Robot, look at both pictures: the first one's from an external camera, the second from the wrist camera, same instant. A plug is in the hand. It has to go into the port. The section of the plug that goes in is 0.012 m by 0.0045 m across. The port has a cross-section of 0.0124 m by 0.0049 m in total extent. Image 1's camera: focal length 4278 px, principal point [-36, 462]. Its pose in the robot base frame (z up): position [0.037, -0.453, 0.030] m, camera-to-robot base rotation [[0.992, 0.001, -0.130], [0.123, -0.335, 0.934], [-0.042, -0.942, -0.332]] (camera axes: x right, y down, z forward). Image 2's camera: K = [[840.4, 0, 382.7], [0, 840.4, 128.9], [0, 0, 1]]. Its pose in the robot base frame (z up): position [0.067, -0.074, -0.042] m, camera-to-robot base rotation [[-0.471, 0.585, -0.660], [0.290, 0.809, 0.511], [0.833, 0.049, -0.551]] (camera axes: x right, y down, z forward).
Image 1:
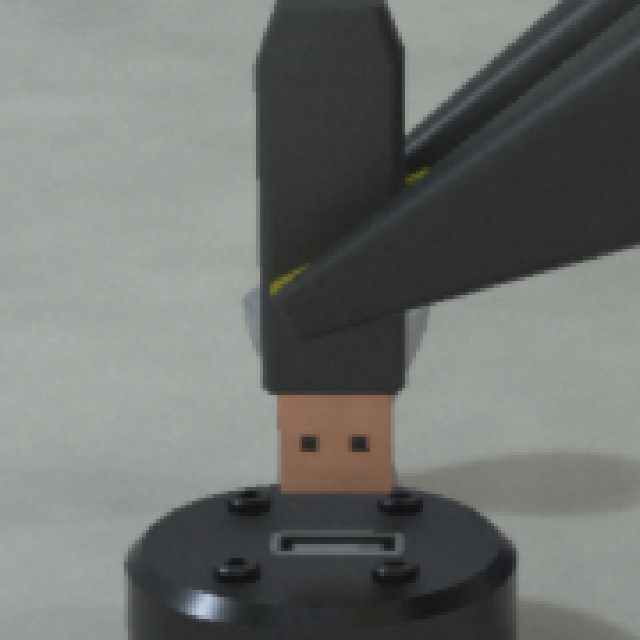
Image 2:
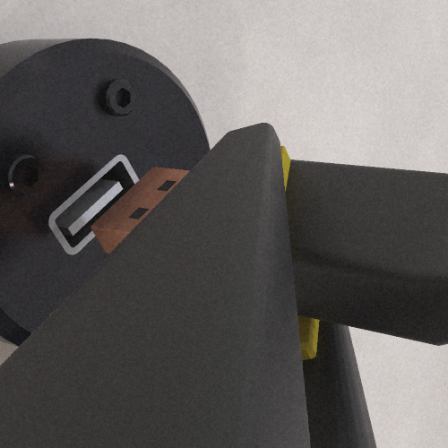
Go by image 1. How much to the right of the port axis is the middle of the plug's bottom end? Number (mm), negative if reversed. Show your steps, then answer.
Tip at [336, 487], port at [337, 543]
Gap along the axis ≈ 6.4 mm
Pushed straight in, it lands at [337, 543]
Its miss has a component of 0.0 px to the right
Scale that way ≈ 9.32 px/mm
Offset = 0.0 / 9.32 = 0.0 mm
=> 0.0
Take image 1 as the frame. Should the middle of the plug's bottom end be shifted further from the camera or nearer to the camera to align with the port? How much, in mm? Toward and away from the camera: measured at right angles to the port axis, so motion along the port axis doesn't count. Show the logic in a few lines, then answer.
Image 1: tip at [336, 487], port at [337, 543]
Image 2: tip at [130, 208], port at [97, 203]
Let g be the gap along the axis, d the offset away from image 1's camera, and s the offset to the right in image 1
s ≈ 0.0 mm
In image 1 it looks 6.0 mm out along the axis: 0.94 g + 0.35 d = 6.0
In image 2 it looks 0.0 mm across the axis (down is positive): 0.65 d + 0.76 s = 0.0
Solving: g = 6.4 mm, d = 0.0 mm
=> 0.0 mm
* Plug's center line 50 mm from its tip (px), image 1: [329, 32]
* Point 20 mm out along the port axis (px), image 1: [334, 367]
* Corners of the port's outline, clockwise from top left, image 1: [280, 535], [395, 535], [394, 552], [278, 551]
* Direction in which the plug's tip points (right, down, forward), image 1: [0.04, 0.94, 0.33]
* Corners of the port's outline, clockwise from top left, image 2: [53, 220], [120, 159], [136, 187], [72, 249]
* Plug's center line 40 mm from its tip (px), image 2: [394, 248]
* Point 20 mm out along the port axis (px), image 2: [206, 219]
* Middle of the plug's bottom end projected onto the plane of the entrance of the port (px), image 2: [97, 203]
